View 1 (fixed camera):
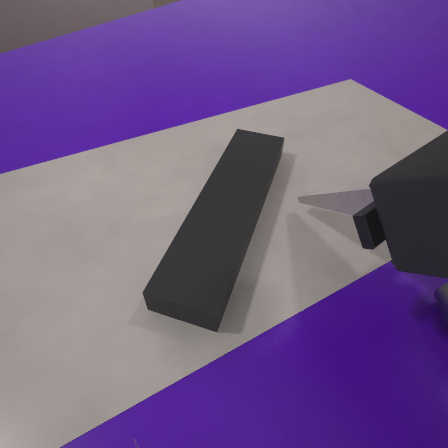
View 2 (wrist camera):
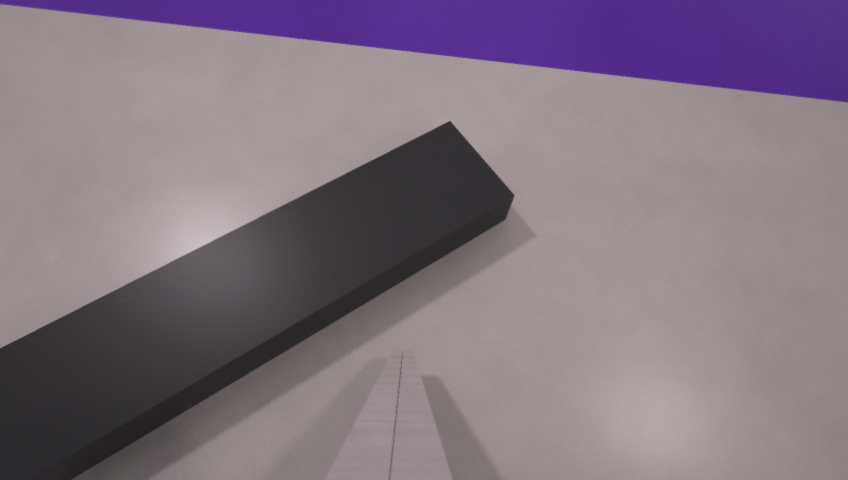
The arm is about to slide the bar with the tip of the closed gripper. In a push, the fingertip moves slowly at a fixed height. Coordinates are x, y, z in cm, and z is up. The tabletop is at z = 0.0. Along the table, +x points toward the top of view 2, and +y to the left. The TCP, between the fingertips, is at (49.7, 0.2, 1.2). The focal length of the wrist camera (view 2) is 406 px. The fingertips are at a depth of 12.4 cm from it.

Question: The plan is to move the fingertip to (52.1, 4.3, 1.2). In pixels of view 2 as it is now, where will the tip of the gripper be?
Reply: (281, 278)

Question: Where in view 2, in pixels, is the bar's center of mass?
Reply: (280, 279)

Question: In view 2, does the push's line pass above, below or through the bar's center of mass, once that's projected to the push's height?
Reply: Through it

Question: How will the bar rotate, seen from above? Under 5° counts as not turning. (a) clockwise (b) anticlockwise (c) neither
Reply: c
